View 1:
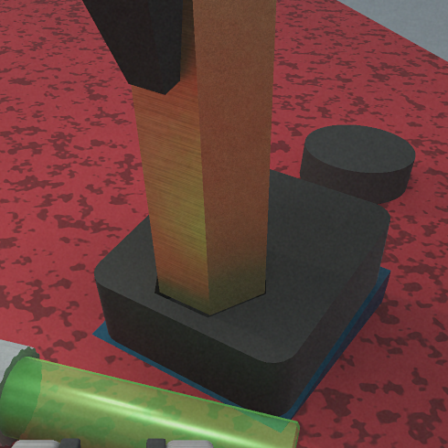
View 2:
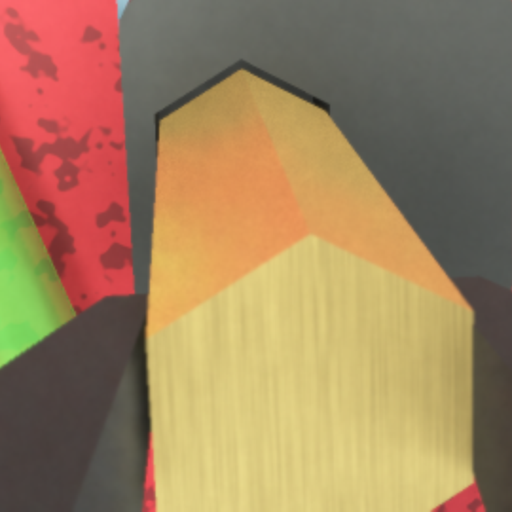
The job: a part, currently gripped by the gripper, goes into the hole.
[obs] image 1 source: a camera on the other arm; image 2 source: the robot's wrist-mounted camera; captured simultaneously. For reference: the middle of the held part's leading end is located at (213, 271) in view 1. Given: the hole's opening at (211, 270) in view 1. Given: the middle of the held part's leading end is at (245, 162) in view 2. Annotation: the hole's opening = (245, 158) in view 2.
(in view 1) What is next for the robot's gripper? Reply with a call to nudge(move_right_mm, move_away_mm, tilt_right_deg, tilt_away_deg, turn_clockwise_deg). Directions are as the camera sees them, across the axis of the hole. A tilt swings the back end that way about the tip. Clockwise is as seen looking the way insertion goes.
nudge(-0.7, 0.4, 0, 0, 0)
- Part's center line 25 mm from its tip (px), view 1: (210, 212)
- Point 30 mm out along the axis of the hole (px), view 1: (207, 199)
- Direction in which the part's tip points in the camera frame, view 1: [0.09, 0.64, 0.77]
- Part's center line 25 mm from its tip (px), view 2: (255, 198)
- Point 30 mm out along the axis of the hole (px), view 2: (257, 202)
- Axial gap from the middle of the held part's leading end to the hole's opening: 0.2 mm
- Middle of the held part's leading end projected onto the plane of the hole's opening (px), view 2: (245, 162)
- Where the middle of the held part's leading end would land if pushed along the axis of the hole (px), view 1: (213, 271)
